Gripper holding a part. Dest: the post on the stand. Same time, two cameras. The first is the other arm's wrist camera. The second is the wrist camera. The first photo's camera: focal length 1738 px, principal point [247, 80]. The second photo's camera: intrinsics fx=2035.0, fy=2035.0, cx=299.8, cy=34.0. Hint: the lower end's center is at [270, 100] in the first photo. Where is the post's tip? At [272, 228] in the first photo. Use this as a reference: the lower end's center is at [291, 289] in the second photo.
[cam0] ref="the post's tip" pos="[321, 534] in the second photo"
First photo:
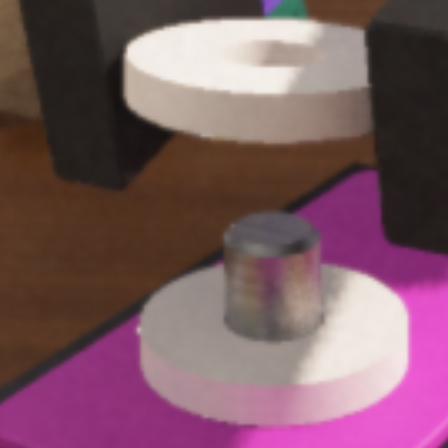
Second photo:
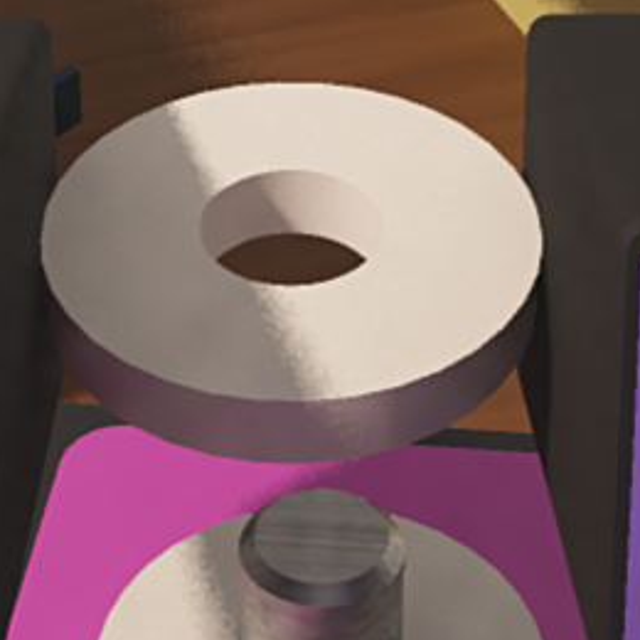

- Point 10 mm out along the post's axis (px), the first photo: [271, 146]
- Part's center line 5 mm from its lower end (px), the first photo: [271, 55]
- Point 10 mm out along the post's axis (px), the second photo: [322, 416]
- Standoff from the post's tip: 17 mm
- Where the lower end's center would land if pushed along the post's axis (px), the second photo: [291, 496]
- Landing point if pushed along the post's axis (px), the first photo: [272, 244]

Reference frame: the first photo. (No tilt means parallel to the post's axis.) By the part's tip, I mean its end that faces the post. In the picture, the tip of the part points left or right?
left

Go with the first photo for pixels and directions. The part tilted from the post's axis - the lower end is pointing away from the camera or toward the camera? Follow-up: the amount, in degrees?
Toward, 4°

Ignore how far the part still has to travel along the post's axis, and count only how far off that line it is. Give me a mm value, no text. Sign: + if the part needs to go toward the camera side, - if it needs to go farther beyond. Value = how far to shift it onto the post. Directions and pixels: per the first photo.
-4

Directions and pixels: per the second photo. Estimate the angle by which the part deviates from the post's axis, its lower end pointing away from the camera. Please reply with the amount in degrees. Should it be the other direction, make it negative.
5

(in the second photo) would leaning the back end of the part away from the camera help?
yes
